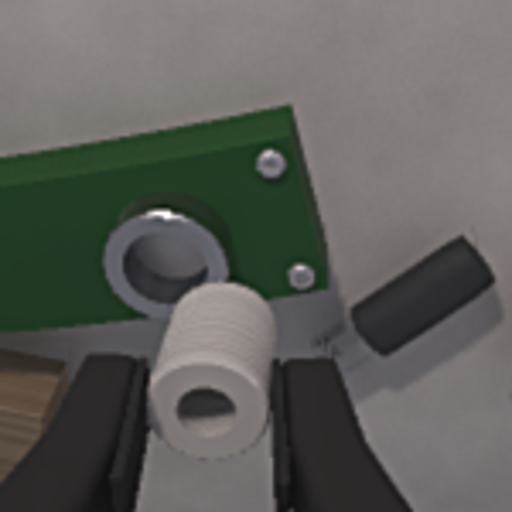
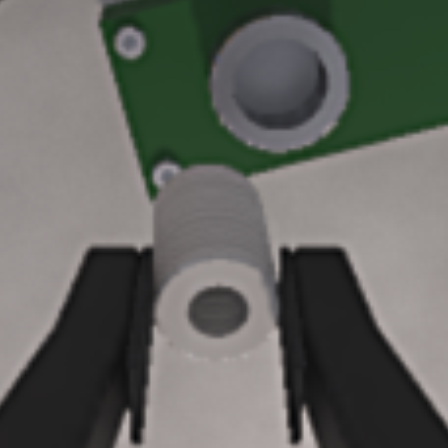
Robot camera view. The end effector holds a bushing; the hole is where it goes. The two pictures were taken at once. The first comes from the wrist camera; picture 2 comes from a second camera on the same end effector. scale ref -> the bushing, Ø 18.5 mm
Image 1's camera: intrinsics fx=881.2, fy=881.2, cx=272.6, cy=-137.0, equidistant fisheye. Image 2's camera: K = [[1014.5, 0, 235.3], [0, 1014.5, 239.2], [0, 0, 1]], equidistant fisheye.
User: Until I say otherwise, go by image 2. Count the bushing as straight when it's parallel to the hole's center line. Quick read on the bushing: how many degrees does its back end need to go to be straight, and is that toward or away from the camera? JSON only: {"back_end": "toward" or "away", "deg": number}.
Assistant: {"back_end": "toward", "deg": 7}
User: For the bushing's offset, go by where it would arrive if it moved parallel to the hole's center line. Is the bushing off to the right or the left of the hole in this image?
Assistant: The left
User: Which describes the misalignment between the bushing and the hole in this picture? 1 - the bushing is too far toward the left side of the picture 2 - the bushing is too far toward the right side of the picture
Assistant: 1
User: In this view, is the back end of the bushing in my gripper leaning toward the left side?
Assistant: Yes
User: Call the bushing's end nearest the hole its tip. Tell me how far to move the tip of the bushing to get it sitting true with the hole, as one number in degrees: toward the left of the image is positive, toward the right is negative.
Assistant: 3°
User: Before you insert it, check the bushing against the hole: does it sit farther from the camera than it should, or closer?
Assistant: Farther
